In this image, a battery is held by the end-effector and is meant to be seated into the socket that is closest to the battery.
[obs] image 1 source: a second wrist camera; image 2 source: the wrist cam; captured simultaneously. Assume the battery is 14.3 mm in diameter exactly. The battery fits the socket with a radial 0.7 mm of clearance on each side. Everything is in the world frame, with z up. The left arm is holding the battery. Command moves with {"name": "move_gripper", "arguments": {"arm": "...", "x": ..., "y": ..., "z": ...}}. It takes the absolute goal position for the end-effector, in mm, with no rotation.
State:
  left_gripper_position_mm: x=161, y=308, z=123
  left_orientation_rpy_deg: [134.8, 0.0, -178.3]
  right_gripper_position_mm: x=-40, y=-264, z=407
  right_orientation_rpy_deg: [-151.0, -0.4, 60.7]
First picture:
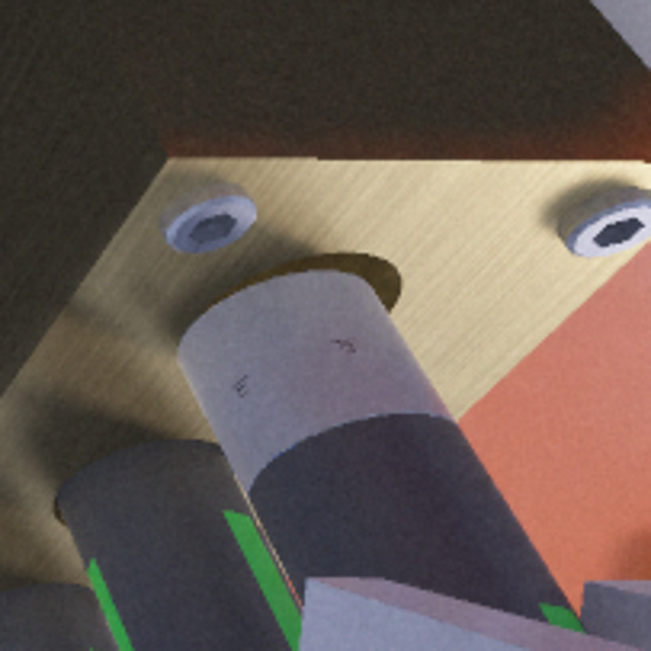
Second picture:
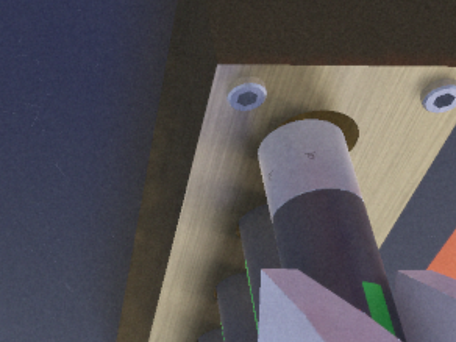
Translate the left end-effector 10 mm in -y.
{"name": "move_gripper", "arguments": {"arm": "left", "x": 161, "y": 298, "z": 123}}

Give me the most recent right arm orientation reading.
[-151.0, -0.4, 60.7]

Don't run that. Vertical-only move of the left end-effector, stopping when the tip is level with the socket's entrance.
{"name": "move_gripper", "arguments": {"arm": "left", "x": 161, "y": 308, "z": 122}}
